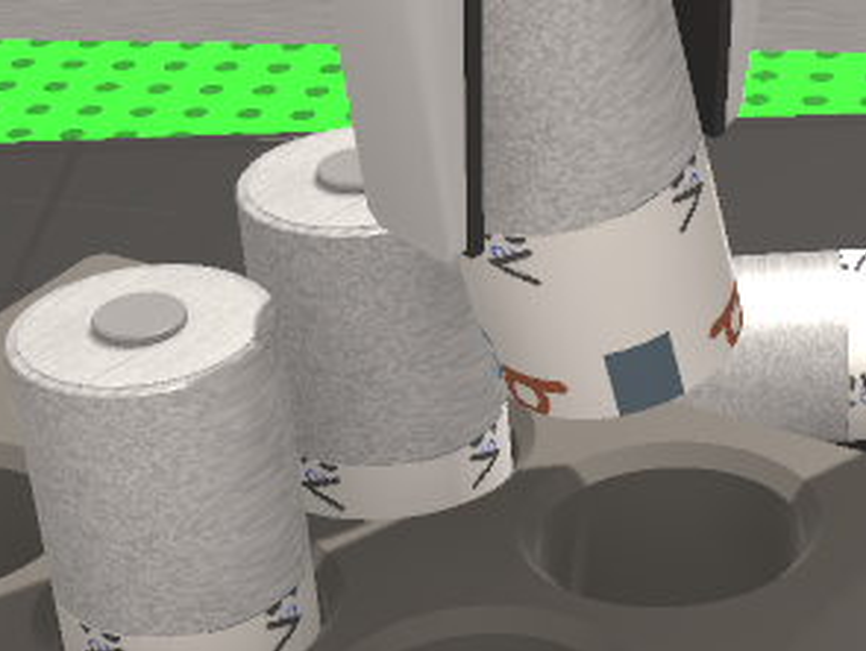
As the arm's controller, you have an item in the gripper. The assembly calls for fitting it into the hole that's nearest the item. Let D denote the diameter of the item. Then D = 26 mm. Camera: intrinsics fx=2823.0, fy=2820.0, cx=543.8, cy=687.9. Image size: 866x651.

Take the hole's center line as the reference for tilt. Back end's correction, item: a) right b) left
a
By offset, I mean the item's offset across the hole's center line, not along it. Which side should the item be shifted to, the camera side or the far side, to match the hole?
The camera side, 4.4 mm.
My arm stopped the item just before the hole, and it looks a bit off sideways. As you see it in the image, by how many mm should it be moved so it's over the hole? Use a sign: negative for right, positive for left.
-4.2 mm
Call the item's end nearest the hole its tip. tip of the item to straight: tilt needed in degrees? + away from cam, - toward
-9°
